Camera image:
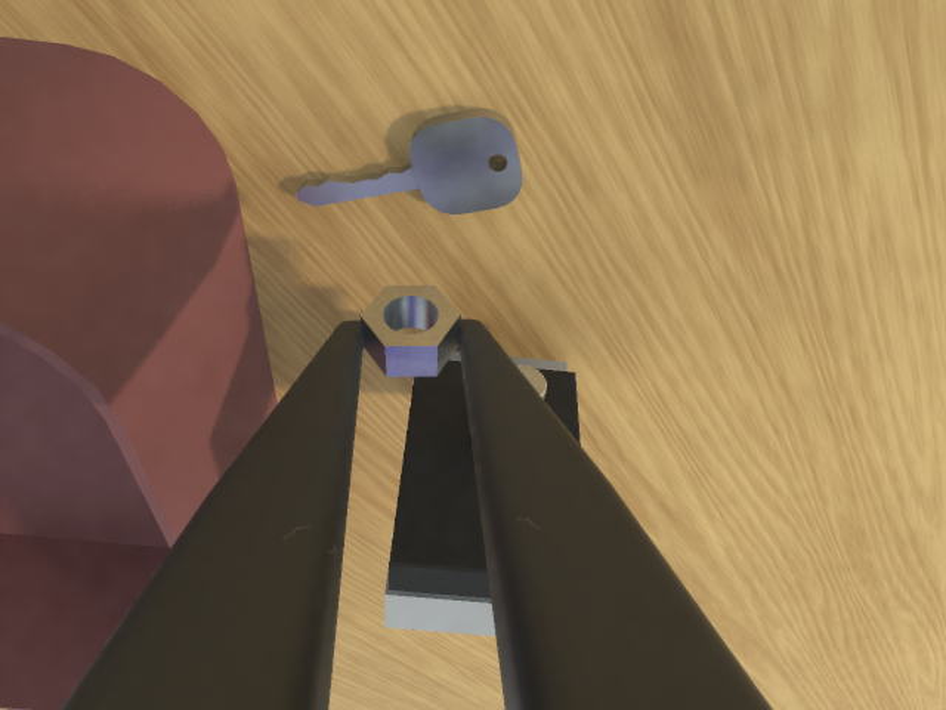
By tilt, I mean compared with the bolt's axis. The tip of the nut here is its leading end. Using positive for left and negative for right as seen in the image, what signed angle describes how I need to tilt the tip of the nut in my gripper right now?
2°
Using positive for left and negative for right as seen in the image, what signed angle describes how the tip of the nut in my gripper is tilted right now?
-2°
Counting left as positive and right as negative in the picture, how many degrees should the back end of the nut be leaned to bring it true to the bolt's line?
-2°
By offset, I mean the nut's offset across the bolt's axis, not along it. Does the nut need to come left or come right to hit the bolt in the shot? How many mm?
Right, 22.8 mm
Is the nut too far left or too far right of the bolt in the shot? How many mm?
Left, 22.8 mm
